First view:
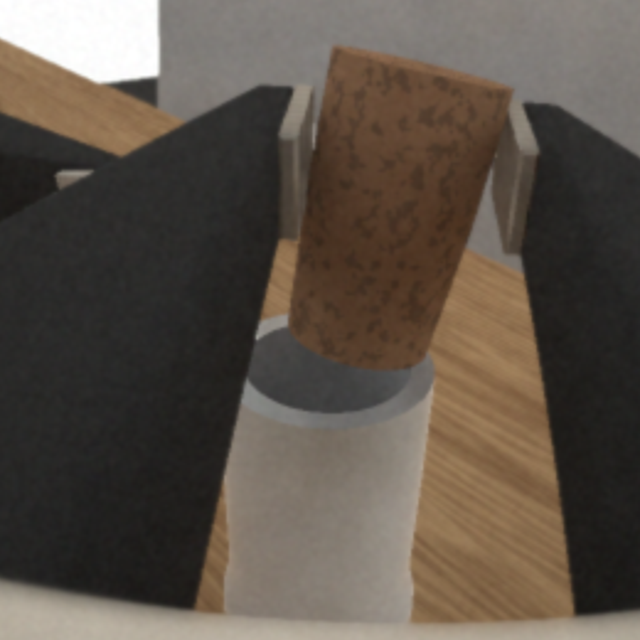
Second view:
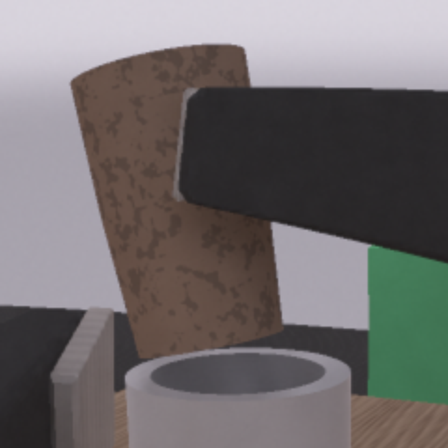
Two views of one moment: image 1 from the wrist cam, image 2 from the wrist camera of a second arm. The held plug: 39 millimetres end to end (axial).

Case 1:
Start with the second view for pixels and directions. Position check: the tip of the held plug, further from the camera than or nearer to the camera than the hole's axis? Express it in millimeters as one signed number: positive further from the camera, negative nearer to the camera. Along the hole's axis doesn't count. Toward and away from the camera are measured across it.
3.2

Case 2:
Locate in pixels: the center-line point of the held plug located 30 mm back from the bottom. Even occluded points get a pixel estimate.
(169, 130)

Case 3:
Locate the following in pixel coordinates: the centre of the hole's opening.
(237, 372)

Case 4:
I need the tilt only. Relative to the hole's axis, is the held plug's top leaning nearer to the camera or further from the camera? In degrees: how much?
Further, 7°

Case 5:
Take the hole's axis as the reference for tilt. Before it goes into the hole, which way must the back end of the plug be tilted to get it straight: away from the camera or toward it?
The back end must be tilted 7° toward the camera.

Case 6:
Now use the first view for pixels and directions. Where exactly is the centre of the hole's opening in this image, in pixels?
(327, 363)

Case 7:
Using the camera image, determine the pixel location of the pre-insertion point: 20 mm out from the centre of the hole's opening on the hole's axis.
(332, 235)

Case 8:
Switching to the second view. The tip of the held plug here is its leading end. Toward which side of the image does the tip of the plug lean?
Right

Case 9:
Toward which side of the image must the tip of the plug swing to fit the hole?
Left

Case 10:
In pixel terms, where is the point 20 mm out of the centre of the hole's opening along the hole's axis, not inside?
(233, 226)

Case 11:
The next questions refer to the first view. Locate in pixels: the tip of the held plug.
(357, 335)

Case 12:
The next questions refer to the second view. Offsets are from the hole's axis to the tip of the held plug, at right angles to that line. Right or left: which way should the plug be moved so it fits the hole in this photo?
right

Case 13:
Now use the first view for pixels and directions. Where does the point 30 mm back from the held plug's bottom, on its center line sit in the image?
(407, 133)

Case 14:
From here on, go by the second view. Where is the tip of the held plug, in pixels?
(211, 342)

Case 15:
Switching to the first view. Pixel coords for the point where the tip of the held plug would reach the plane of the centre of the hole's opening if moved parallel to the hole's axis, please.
(356, 356)

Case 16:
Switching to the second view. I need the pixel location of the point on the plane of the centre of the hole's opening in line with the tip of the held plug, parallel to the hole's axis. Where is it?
(212, 367)
